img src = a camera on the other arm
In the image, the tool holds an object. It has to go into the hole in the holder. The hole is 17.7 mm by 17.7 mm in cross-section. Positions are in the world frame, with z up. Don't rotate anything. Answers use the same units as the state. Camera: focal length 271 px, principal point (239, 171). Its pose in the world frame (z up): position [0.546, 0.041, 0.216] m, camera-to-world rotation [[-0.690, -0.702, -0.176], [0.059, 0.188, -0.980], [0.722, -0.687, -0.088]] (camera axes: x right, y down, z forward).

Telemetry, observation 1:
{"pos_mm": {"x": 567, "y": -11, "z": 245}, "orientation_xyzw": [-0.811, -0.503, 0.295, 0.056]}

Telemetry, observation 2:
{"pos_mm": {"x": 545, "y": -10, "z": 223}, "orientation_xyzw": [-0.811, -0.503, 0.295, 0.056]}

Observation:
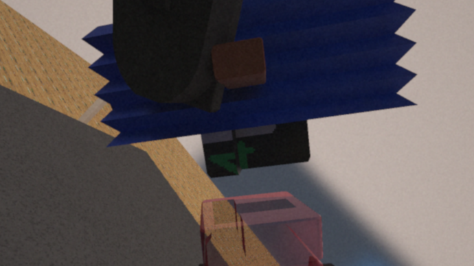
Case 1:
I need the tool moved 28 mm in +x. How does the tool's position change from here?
{"x": 28, "y": 0, "z": 0}
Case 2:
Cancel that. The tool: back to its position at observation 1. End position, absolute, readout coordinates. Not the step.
{"x": 567, "y": -11, "z": 245}
